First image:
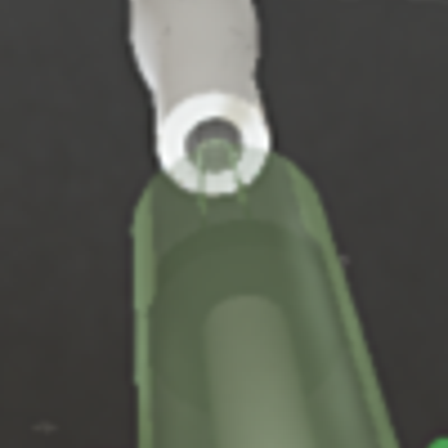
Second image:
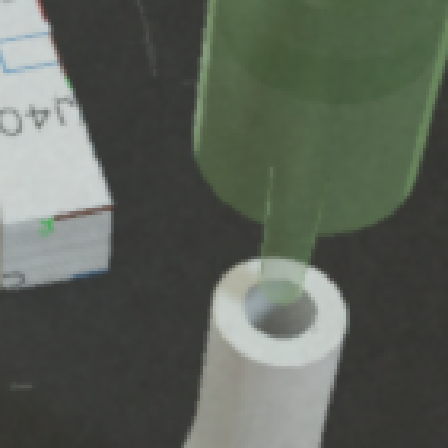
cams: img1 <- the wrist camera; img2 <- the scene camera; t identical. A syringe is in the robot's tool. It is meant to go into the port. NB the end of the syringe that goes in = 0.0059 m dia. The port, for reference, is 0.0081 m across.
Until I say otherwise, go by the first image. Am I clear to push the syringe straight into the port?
Yes. It's lined up and straight, so guide it straight in.
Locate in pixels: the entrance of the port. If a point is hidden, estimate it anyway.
(214, 145)
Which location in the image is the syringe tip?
(215, 154)
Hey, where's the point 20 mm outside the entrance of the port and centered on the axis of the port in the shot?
(224, 208)
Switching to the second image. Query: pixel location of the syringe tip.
(280, 286)
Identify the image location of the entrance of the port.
(279, 308)
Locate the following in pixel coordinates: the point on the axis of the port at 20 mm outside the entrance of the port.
(300, 194)
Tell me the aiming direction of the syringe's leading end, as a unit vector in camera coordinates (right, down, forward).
[0.03, 0.71, 0.71]
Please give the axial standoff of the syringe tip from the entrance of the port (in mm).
4.2 mm
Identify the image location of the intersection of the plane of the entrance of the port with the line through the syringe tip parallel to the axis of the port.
(276, 308)
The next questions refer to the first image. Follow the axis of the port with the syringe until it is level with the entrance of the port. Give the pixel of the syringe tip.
(213, 142)
